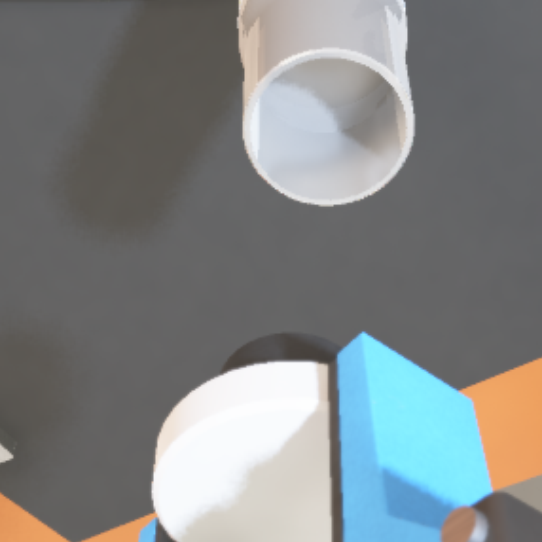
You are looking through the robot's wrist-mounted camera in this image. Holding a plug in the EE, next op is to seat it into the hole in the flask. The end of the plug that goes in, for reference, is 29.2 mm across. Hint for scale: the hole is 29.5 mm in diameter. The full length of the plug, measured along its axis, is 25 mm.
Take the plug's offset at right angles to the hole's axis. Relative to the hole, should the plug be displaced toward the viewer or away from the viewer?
Toward the viewer

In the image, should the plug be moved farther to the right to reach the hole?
Yes

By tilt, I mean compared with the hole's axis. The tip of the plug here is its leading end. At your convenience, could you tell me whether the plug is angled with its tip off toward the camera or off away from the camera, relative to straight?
Away
